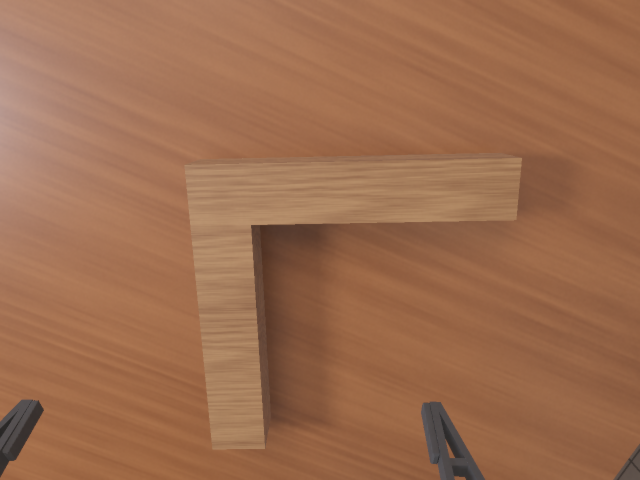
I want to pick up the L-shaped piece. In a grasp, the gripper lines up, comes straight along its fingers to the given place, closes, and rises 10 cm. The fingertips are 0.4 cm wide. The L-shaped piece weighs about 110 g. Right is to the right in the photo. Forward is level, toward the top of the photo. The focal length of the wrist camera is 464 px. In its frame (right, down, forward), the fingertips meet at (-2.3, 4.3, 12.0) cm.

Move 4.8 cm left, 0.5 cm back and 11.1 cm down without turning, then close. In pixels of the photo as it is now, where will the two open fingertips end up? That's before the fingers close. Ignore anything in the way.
(79, 275) and (277, 276)

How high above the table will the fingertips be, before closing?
0.9 cm

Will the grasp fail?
No

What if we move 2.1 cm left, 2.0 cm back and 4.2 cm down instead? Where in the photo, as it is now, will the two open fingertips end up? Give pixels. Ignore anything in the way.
(62, 381) and (335, 382)

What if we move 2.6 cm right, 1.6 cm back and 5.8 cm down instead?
(204, 348) and (457, 349)

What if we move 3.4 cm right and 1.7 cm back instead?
(177, 460) and (545, 463)

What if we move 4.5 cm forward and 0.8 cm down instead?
(32, 230) and (425, 230)

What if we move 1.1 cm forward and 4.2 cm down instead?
(110, 302) and (398, 303)

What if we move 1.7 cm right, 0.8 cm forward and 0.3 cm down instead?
(109, 371) and (486, 372)
